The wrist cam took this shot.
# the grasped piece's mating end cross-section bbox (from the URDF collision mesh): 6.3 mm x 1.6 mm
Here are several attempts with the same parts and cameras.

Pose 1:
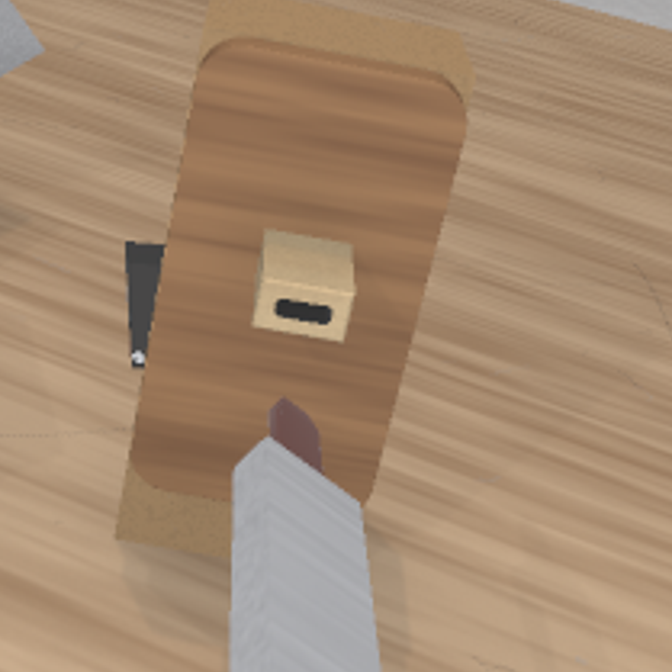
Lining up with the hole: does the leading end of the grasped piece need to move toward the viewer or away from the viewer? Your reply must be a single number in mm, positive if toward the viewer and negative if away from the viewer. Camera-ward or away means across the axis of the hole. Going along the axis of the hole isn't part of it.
-1
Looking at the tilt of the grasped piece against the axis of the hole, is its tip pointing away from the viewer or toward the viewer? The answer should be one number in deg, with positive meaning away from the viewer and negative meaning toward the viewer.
0
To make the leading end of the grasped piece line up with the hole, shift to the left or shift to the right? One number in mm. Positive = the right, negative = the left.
+1

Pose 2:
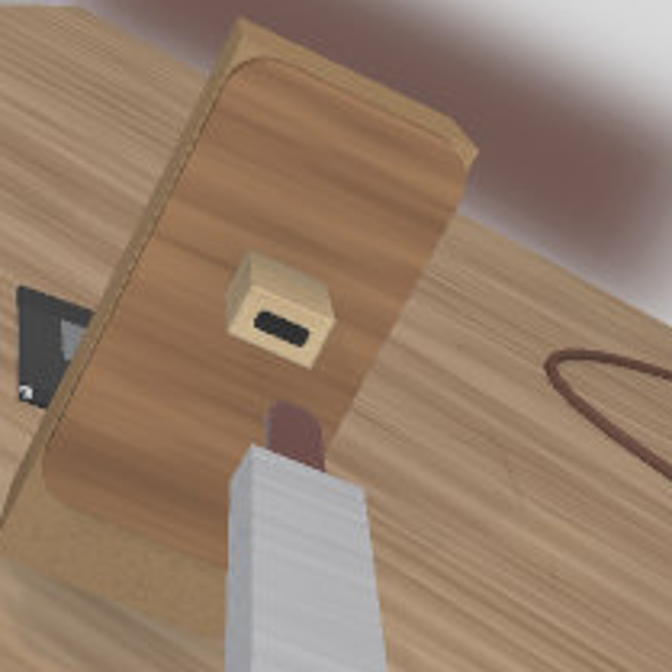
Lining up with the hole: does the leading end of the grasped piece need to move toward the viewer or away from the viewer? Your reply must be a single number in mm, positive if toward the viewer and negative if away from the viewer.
0
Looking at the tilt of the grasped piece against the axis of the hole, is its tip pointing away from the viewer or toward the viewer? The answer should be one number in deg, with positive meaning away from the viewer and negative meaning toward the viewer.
-8
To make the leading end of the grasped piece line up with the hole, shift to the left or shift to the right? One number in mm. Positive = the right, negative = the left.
0

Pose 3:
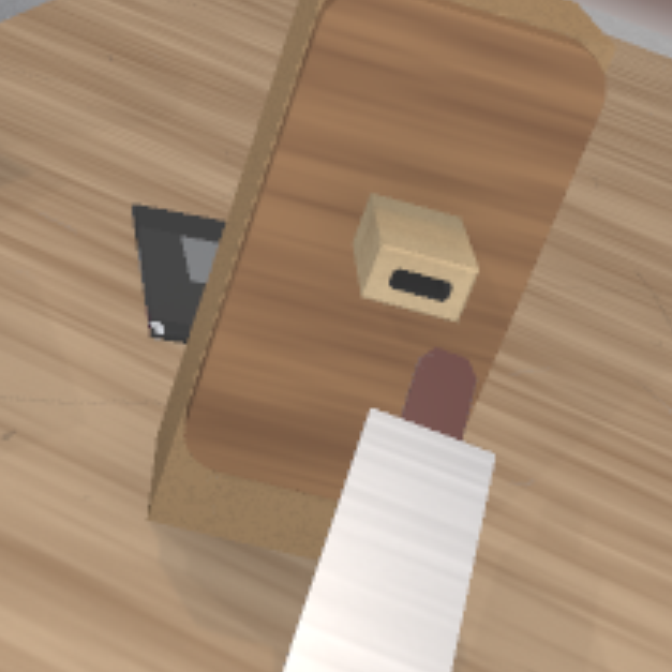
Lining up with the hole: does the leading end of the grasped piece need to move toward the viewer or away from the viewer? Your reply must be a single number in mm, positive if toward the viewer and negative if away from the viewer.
+1
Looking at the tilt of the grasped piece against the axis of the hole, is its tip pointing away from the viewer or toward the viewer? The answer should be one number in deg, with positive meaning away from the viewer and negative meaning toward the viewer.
-6
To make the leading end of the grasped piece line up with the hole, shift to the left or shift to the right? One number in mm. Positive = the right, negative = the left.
-1

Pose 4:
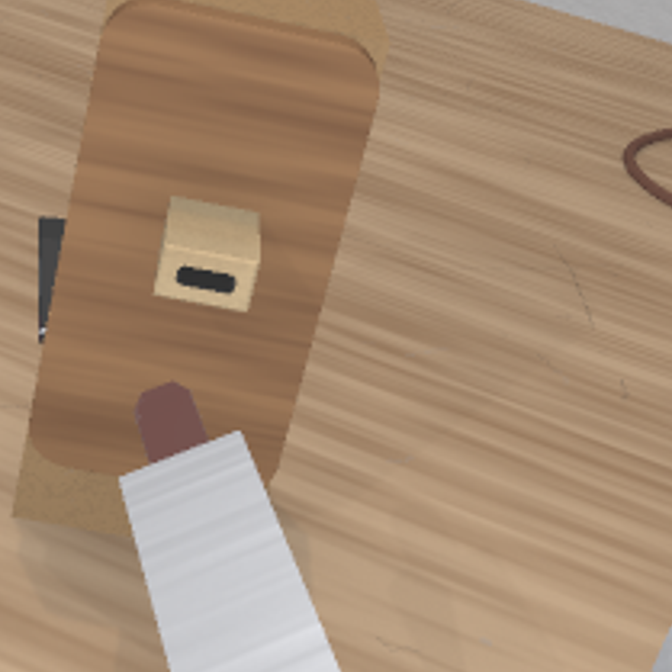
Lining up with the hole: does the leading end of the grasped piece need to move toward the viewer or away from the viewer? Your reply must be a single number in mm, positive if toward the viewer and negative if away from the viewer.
+2
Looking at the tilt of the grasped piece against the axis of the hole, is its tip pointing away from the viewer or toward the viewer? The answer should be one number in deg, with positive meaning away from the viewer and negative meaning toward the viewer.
-3
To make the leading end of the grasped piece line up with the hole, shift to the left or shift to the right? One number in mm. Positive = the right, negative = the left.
+4
